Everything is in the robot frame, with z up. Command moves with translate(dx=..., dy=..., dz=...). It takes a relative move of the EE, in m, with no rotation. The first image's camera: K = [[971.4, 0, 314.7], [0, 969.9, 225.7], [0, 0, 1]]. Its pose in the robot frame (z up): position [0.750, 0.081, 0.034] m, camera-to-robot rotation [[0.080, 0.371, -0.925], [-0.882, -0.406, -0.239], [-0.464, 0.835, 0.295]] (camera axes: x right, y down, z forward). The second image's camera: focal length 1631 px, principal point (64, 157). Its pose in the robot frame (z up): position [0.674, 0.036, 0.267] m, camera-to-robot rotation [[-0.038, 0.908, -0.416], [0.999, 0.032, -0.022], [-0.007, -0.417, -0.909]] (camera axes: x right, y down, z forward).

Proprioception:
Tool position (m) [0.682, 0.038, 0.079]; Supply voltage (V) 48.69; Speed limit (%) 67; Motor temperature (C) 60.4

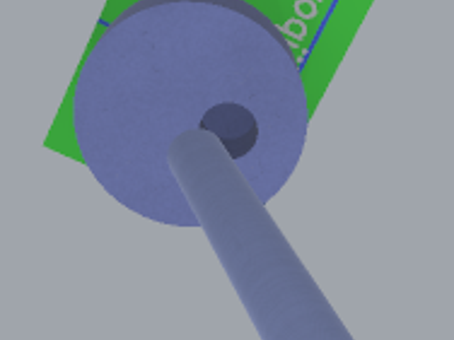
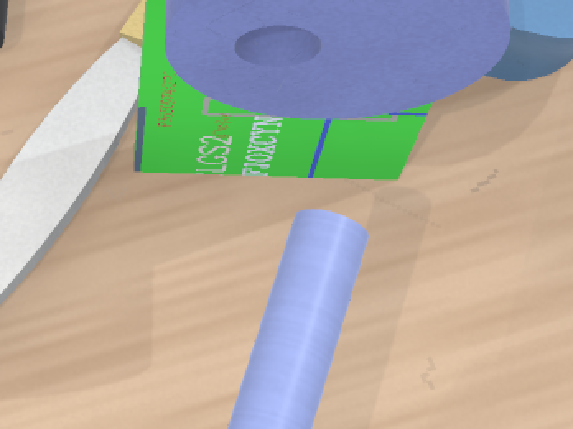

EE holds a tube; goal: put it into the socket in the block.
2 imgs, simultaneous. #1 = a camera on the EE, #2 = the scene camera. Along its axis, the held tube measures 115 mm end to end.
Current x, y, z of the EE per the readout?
[0.682, 0.038, 0.079]
